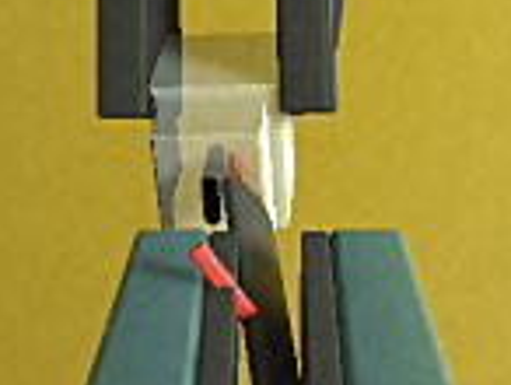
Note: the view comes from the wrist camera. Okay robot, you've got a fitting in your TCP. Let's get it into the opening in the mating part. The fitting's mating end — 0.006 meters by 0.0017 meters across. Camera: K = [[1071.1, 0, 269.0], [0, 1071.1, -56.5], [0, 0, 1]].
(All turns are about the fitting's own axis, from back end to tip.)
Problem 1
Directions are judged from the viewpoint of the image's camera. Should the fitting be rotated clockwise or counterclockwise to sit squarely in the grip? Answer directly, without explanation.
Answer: Clockwise
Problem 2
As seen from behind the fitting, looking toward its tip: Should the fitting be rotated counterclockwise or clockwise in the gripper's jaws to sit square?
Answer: Clockwise
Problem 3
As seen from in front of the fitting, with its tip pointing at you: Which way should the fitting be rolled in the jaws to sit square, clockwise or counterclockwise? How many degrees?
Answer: 31° counterclockwise
